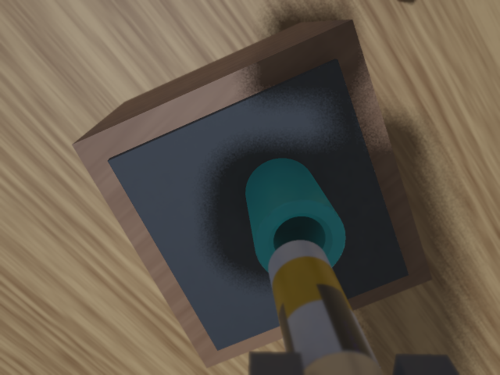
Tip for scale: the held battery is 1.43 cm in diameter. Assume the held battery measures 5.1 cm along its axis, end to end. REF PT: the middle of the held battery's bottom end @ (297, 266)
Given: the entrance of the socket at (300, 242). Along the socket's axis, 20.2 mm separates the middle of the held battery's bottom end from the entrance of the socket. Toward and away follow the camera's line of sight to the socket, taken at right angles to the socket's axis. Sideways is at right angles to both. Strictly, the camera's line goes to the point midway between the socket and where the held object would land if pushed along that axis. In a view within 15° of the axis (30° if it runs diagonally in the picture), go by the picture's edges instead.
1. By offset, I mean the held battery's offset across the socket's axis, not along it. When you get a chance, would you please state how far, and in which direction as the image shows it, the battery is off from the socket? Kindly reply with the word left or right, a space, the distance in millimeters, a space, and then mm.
left 2.8 mm
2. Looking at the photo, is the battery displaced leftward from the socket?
Yes
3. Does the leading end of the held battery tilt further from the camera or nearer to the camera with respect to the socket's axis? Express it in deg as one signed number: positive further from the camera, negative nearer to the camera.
0
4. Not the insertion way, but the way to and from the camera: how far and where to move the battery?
6.0 mm farther from the camera
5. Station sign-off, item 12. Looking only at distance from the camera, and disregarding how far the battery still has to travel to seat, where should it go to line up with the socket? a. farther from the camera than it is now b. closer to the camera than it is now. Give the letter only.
a
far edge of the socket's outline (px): (308, 264)
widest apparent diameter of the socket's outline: 53 px
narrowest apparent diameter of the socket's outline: 46 px
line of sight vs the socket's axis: 30°
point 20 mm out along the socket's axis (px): (315, 281)
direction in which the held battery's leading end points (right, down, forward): [-0.07, -0.35, 0.93]
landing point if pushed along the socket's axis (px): (284, 228)
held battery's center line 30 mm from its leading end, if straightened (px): (328, 356)
